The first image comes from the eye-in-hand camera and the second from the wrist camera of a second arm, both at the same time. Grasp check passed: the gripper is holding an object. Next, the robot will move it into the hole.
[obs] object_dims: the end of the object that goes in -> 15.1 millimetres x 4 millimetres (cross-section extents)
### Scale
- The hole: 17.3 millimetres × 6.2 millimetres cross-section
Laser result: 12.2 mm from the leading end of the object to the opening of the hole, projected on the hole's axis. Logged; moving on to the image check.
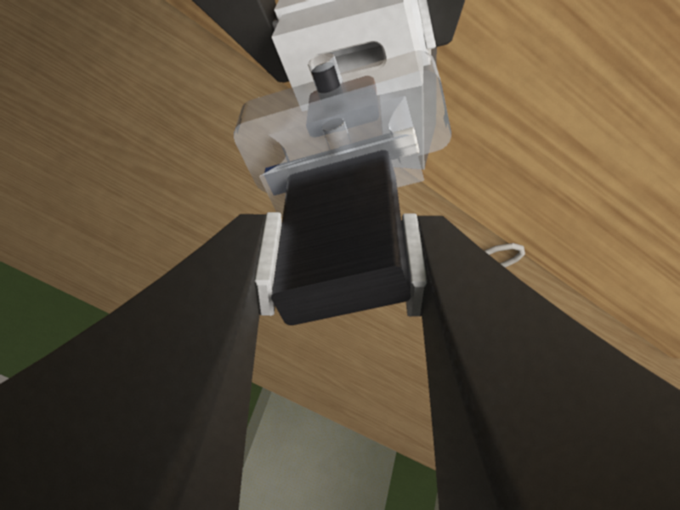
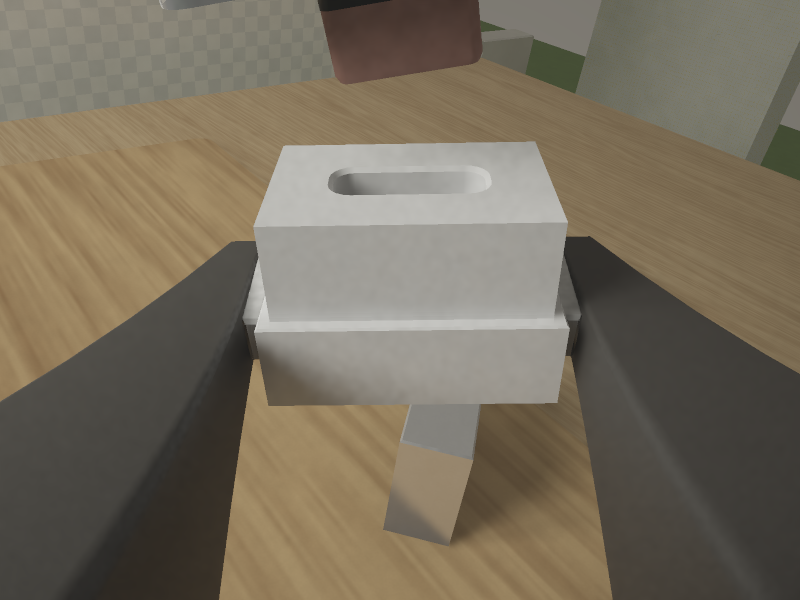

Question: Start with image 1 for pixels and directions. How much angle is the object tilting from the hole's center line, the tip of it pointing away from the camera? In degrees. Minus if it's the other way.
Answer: 7
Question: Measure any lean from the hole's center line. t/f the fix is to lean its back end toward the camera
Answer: false
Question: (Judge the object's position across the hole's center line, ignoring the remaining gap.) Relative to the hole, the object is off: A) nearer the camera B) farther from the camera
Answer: B
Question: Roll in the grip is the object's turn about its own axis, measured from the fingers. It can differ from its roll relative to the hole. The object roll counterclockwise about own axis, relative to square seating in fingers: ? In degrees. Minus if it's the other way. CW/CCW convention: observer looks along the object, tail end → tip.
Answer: 18
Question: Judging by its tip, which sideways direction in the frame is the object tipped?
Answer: Left
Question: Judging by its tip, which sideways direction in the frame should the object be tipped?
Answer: Right
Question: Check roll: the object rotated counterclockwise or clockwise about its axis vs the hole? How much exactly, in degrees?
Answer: 0°
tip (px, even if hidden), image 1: (342, 91)
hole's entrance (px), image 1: (348, 61)
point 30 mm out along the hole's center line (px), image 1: (331, 133)
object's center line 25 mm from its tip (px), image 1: (342, 147)
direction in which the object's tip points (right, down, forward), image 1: [0.01, -0.65, 0.76]
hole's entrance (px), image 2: (409, 179)
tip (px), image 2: (409, 67)
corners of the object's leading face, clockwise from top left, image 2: (341, 71), (477, 49), (480, 62), (339, 85)
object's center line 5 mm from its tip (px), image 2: (401, 17)
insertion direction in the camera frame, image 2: [0.02, 0.81, 0.59]
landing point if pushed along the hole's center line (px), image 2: (410, 176)
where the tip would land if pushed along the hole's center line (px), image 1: (348, 64)
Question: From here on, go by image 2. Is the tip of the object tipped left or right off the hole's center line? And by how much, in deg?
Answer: 8° right
